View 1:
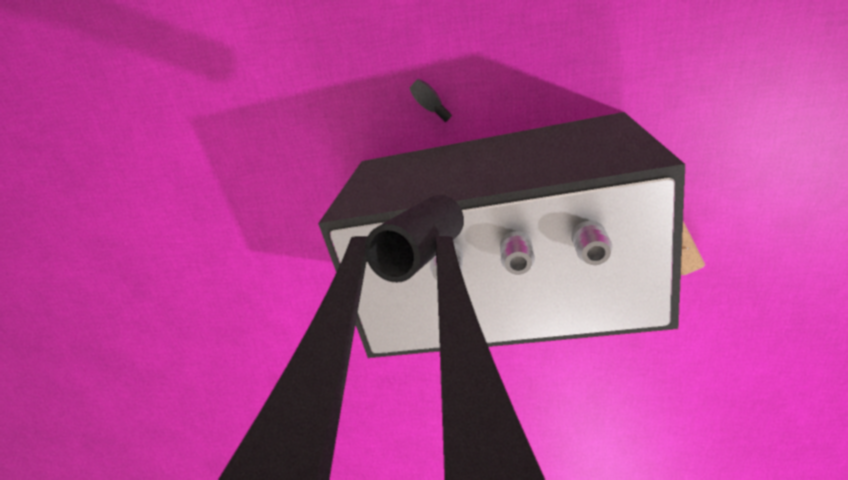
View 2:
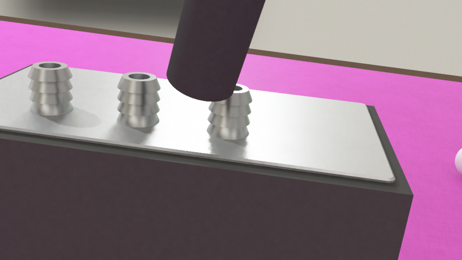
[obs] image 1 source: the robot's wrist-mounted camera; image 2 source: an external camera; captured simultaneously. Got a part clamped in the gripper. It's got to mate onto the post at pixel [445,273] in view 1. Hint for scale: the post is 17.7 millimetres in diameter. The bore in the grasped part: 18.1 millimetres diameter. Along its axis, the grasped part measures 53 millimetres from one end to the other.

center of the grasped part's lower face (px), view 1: [441, 218]
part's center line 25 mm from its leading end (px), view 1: [420, 233]
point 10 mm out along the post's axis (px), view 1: [444, 283]
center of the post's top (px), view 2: [231, 87]
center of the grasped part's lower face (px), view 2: [200, 81]
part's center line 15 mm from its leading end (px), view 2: [212, 41]
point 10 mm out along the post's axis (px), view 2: [234, 63]
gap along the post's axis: 11.6 mm
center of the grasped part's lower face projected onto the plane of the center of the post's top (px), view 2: [198, 115]
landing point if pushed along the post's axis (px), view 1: [443, 208]
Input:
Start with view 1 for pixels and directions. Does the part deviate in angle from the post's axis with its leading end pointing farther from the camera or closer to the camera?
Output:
farther
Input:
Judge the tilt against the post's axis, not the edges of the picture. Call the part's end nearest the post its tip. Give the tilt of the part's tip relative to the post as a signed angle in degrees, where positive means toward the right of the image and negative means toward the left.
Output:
+17°
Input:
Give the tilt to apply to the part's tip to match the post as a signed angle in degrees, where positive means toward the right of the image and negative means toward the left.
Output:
-17°
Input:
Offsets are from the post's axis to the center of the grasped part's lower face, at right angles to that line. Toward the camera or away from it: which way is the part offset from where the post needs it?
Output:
Toward
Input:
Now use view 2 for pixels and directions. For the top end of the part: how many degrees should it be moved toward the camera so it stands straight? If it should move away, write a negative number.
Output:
-15°
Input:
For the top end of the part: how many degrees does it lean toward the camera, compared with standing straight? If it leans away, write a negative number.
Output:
+15°
